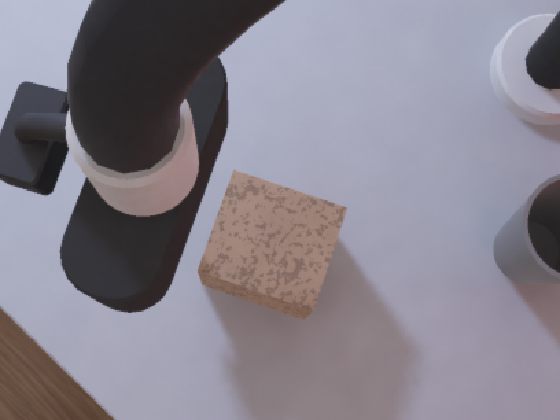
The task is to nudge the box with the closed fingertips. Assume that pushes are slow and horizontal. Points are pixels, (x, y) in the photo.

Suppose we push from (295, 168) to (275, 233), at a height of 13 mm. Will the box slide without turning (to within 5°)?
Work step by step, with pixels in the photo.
In the photo, it goes mostly down.
The center of mass is at (270, 248). Projected to the push's height, it's at (268, 254).
The push's line passes through the center of mass.
Pushing down, through the center of mass, slides it with almost no turn.
Answer: Yes
